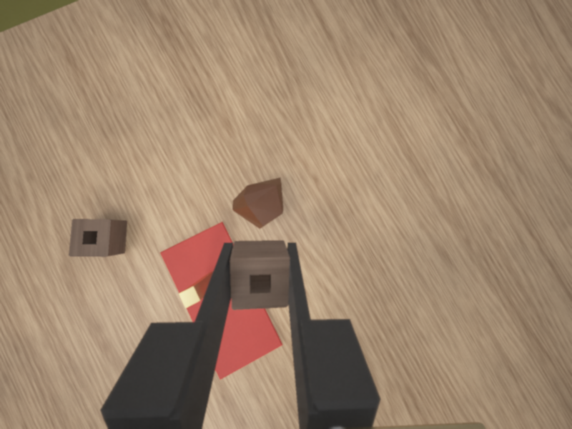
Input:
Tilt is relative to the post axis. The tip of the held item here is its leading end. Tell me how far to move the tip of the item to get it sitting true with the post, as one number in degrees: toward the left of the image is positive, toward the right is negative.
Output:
-4°
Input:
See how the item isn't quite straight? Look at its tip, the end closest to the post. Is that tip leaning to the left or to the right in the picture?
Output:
Left
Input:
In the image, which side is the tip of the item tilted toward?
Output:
Left
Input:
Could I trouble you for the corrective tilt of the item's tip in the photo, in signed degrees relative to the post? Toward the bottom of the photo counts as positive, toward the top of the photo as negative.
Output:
+20°
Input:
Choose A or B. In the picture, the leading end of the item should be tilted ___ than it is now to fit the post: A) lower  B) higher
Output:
A
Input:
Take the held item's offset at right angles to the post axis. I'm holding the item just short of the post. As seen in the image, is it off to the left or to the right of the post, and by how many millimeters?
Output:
To the right, 36.8 mm
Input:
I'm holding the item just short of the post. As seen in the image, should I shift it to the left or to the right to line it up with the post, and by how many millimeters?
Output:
To the left, 36.8 mm
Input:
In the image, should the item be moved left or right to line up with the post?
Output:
Left
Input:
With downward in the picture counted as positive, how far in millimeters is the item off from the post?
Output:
-18.4 mm
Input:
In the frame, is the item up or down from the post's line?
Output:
It's up from the line in the frame.
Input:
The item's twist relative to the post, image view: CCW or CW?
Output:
CW
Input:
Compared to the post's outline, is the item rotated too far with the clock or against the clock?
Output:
with
